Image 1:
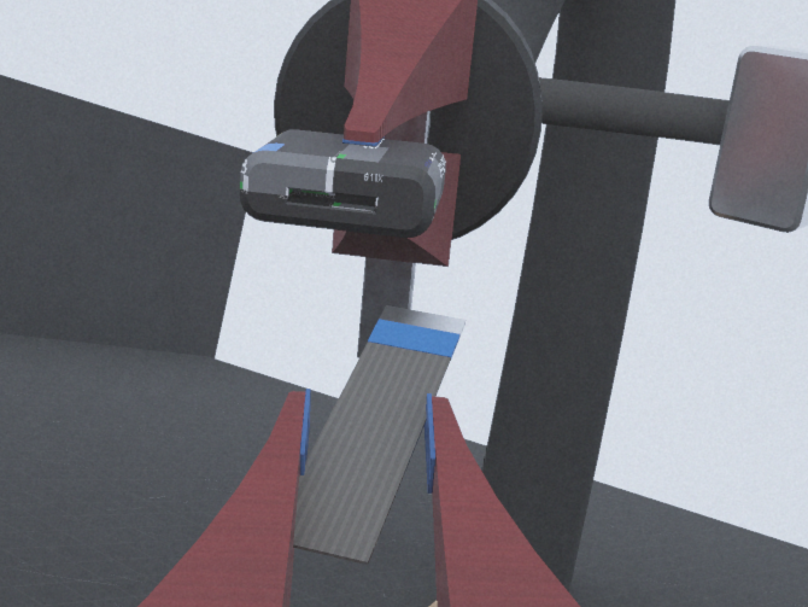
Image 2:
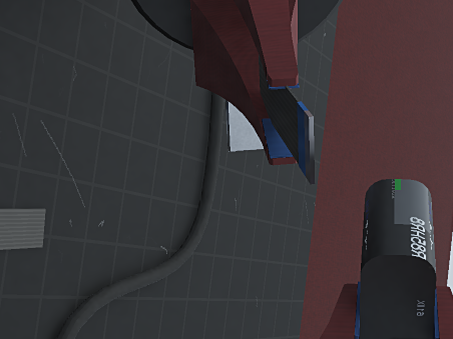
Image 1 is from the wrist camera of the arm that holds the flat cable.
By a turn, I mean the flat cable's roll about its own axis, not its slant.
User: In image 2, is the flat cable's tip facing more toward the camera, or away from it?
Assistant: Toward
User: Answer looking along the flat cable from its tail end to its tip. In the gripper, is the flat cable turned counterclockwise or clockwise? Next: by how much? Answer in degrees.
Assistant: 2° counterclockwise
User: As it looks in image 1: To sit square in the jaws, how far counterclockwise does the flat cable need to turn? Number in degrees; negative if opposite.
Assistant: -2
